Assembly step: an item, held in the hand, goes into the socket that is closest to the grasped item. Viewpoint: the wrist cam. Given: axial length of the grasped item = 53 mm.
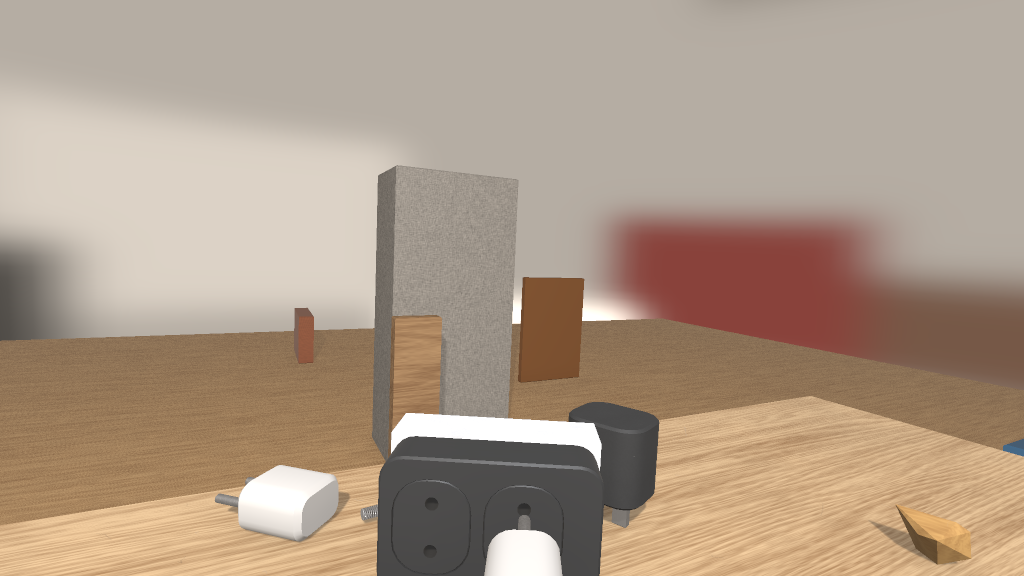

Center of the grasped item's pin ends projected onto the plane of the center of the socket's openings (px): [524, 533]
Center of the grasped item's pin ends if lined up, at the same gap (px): [522, 545]
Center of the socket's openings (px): [523, 533]
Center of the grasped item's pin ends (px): [523, 545]
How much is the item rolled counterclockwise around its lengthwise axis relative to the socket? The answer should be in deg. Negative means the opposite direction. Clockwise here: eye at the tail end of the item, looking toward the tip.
1.3
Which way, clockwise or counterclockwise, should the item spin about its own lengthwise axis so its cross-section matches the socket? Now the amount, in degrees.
1.3 degrees clockwise
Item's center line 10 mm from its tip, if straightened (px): [523, 562]
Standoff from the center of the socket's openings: 7.4 mm
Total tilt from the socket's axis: 1.6 degrees
